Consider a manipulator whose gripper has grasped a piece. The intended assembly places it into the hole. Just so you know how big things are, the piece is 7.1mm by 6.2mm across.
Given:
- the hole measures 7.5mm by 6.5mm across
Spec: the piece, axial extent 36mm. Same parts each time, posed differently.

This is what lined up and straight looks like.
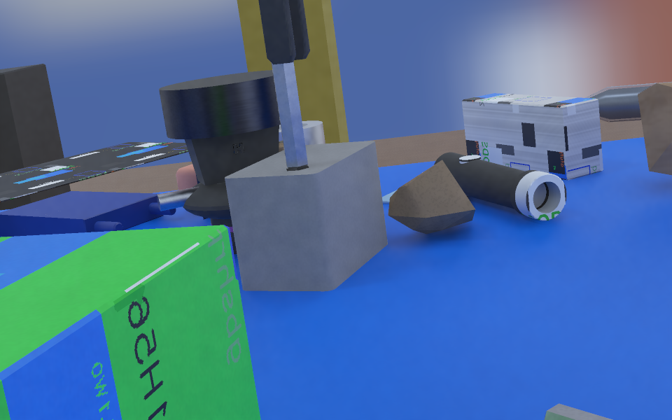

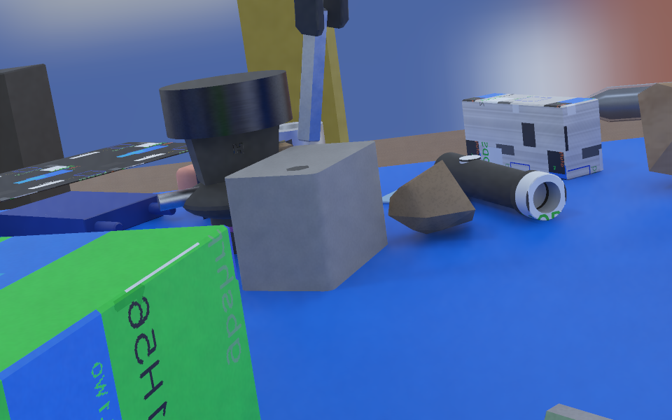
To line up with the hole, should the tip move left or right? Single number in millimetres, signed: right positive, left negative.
-4.3

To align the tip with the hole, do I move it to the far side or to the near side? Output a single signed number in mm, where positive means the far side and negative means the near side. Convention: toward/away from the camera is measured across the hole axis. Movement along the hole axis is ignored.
10.2

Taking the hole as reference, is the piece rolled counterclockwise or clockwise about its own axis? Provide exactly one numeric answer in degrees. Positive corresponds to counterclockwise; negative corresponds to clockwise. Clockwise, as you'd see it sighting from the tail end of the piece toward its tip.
-3

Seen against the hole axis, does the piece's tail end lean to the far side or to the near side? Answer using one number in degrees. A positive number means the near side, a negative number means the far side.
1

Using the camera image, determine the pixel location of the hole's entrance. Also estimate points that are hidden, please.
(297, 168)

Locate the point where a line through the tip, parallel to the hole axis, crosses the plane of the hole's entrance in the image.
(313, 172)

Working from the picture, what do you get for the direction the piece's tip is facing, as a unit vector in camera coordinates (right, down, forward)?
[-0.06, 0.97, 0.23]

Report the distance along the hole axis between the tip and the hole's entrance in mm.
9.3 mm
